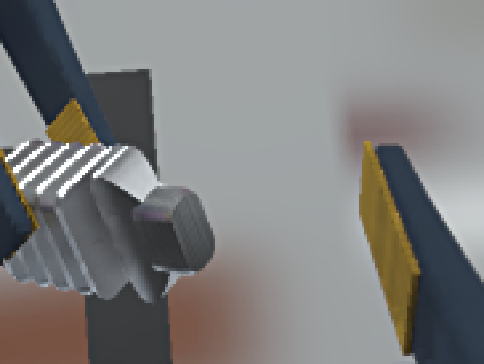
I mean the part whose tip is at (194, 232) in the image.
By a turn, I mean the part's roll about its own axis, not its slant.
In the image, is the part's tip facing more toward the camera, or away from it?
toward
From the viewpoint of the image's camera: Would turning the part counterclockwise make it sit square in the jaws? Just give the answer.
no
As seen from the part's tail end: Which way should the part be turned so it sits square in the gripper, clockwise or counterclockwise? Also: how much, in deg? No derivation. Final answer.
31° counterclockwise
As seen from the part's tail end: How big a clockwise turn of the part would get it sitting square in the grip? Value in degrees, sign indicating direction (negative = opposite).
-31
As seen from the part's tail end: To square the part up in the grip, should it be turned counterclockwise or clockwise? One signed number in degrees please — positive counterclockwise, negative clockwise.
31
